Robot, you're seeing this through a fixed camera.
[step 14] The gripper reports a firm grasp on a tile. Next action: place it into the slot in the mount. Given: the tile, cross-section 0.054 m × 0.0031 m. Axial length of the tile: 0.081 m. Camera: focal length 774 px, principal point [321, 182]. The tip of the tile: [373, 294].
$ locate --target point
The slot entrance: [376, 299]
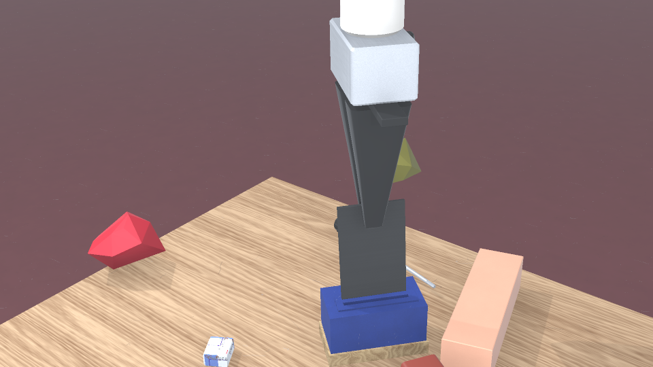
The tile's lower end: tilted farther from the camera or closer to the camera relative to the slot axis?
closer
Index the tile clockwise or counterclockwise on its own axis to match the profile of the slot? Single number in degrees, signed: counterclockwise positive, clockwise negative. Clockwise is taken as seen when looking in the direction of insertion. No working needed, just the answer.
0
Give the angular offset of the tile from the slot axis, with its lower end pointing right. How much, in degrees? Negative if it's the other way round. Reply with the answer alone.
2
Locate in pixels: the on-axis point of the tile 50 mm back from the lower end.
[372, 239]
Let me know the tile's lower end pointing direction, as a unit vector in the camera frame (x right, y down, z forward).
[0.05, 0.93, 0.37]
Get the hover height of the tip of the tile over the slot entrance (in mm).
5 mm
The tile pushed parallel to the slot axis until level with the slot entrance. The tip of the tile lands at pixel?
[373, 298]
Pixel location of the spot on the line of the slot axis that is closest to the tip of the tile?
[376, 294]
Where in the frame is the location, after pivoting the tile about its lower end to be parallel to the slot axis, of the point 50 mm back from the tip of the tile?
[374, 242]
